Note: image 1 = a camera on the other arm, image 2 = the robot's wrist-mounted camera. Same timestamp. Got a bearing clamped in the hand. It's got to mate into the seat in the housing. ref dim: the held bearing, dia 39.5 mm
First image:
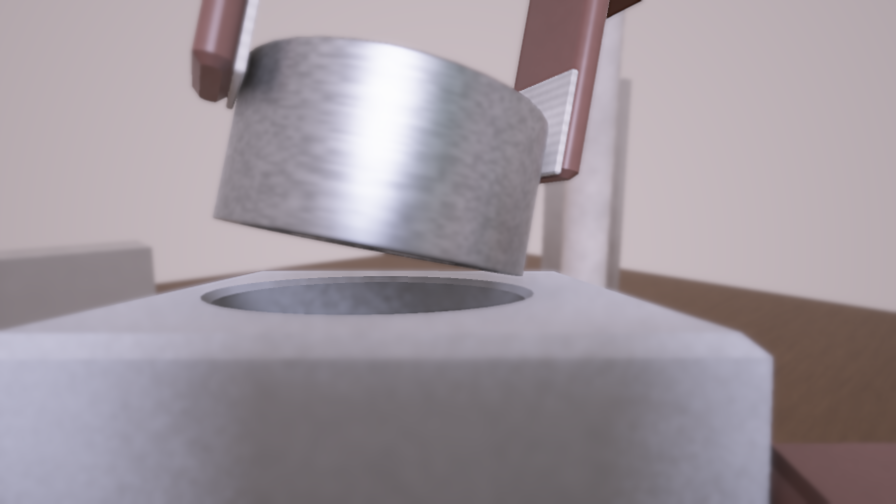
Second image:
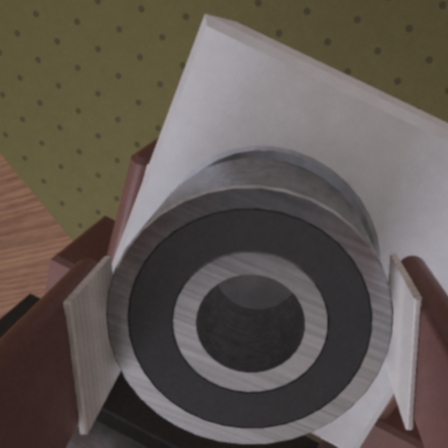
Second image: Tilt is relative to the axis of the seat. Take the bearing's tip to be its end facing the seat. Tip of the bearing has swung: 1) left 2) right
1
